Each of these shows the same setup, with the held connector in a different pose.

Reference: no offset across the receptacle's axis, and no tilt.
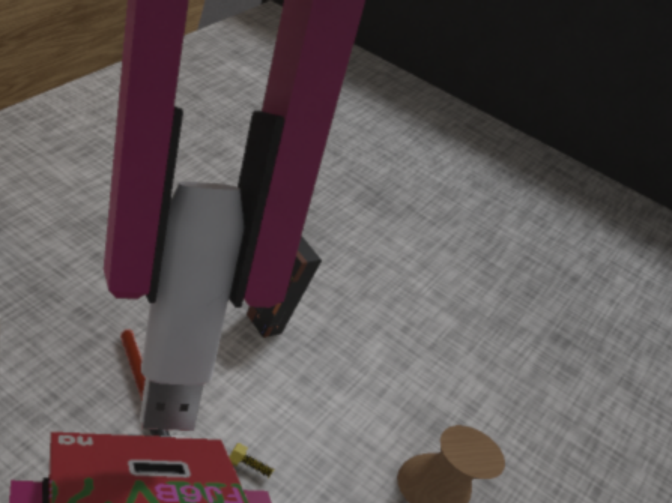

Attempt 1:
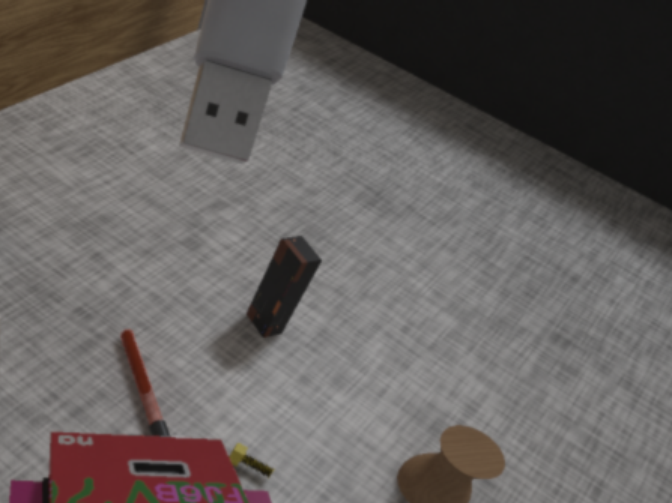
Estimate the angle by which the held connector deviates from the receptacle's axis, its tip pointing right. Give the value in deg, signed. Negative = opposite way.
-7

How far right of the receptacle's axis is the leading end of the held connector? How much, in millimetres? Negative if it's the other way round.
0

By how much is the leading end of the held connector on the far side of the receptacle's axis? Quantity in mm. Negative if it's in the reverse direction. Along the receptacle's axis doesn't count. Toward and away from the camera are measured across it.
1

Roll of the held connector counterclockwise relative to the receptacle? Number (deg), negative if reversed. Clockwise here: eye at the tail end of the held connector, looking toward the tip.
-1

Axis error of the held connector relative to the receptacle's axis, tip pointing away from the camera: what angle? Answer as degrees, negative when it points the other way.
-13

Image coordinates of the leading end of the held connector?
[213, 154]

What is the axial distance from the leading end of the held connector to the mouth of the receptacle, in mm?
64

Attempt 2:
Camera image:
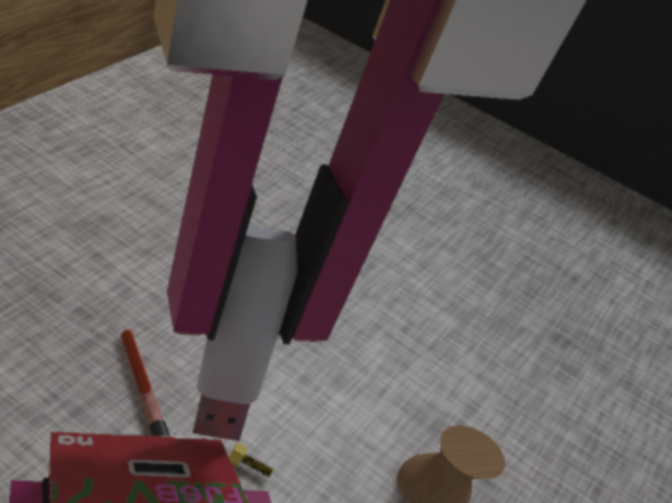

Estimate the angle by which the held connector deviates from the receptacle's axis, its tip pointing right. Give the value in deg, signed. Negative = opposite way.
-1

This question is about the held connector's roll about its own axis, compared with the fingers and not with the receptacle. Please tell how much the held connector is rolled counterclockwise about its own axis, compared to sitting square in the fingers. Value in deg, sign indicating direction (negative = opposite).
-13

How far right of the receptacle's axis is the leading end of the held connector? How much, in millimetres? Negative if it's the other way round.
12

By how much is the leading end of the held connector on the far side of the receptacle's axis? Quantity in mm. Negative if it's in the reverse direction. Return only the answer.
17

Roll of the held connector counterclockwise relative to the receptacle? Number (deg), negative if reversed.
-14

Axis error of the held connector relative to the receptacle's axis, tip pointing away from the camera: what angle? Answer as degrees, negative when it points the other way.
6

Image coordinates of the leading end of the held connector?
[216, 433]

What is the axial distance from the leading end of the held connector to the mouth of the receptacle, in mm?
3

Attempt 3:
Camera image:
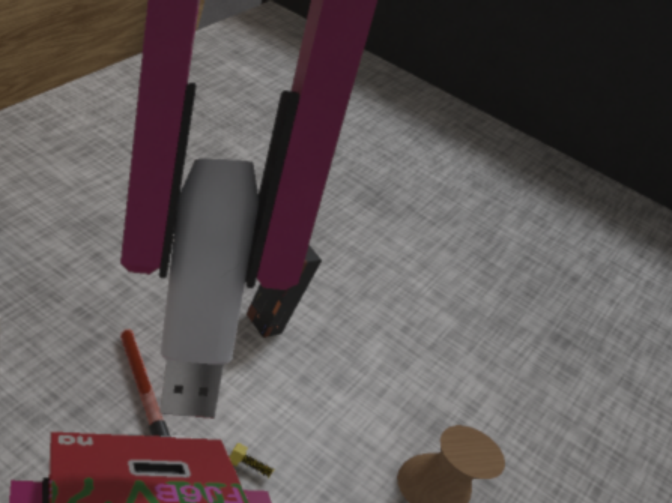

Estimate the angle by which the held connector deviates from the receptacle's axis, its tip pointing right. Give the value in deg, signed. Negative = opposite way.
3

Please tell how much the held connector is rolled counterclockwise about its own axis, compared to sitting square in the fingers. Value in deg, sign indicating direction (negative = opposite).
0

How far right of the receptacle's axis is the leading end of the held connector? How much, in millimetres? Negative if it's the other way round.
4

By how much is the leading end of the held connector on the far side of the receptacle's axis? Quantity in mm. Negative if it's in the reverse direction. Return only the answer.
-1

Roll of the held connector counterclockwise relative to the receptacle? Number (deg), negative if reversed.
-11

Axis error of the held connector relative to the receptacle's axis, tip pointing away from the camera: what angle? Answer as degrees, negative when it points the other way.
-10

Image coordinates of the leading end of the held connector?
[187, 413]

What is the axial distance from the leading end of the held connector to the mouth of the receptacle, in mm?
15

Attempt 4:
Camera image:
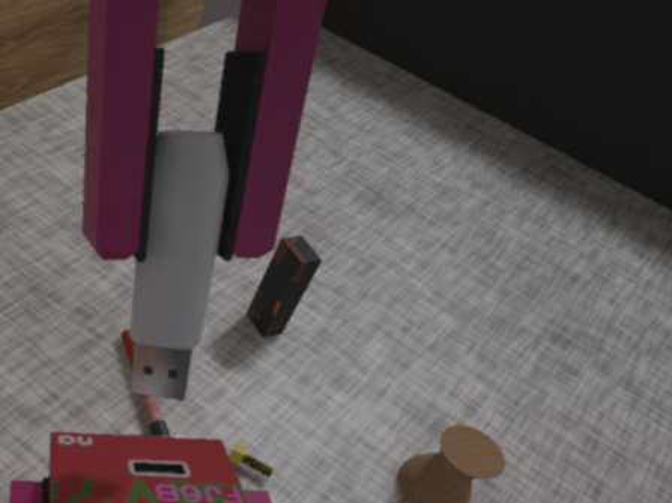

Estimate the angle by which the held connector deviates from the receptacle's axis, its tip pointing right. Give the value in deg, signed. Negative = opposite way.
2

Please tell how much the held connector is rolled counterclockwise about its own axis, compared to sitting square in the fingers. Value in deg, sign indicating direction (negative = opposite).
-25

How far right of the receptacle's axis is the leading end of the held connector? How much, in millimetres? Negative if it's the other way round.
-3

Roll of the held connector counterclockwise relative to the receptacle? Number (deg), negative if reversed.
-18

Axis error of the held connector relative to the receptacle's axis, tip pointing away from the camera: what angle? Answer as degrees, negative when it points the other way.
1

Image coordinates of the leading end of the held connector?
[159, 393]

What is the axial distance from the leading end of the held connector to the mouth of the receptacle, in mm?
19

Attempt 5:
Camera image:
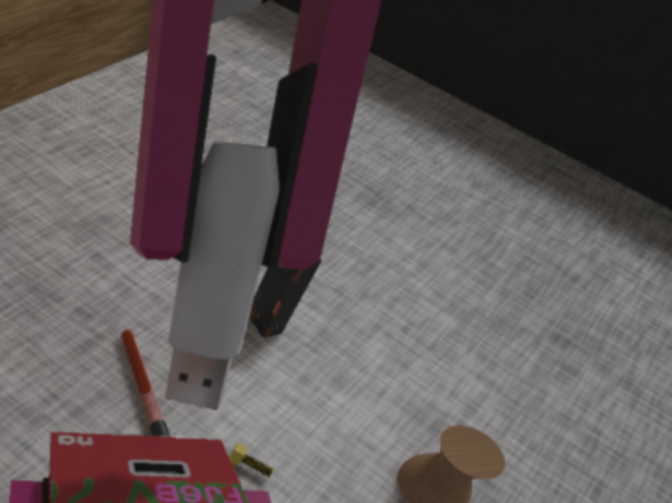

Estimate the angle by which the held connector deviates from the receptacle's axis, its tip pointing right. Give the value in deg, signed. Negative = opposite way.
0

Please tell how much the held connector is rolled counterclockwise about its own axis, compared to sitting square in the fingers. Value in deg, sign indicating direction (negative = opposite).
-26

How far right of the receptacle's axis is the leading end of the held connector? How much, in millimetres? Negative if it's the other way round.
5

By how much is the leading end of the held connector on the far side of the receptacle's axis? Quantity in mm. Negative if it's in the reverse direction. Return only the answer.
1

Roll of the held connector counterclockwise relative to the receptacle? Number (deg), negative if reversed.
-26

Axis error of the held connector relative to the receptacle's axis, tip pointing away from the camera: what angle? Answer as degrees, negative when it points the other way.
0

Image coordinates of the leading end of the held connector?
[193, 400]

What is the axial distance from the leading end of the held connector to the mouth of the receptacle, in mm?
18

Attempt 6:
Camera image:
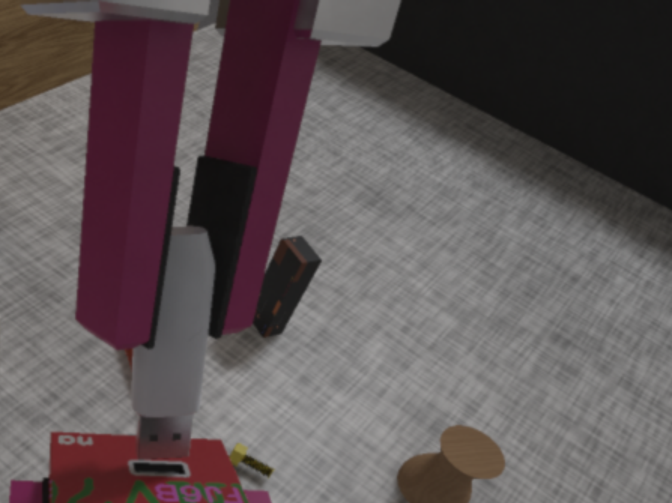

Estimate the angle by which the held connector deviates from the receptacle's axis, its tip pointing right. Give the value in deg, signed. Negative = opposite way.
5

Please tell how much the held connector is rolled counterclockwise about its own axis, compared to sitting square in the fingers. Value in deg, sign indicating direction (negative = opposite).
-25

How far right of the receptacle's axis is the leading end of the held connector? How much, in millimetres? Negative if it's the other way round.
0

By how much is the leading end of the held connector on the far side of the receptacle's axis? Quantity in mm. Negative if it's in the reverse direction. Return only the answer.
0

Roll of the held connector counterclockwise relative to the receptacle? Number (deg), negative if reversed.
2

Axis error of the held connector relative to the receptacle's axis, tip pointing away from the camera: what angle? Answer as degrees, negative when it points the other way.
1

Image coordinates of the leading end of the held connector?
[161, 454]

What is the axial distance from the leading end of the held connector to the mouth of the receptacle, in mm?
4

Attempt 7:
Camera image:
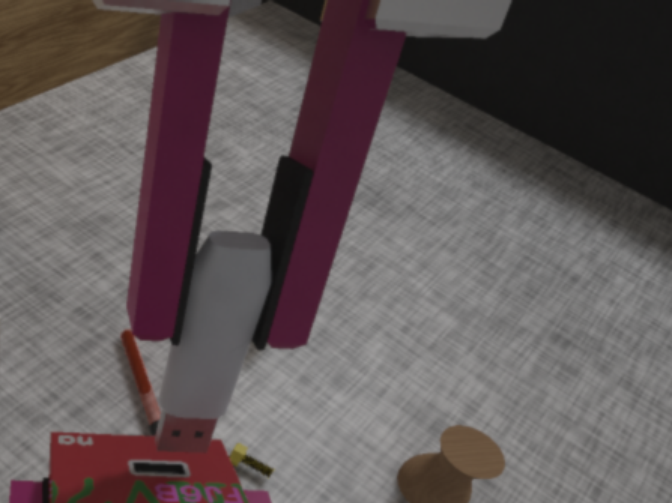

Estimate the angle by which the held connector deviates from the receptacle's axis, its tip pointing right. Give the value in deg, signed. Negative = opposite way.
-4

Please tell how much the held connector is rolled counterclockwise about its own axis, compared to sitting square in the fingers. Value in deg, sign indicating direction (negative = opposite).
2

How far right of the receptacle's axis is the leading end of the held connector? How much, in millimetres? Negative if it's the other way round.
4

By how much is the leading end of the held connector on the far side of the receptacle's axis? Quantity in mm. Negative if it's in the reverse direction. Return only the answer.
3

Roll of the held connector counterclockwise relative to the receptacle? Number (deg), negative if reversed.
2

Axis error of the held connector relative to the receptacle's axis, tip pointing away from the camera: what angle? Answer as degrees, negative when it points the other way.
11

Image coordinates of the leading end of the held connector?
[180, 446]

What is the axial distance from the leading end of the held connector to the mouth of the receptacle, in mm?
5
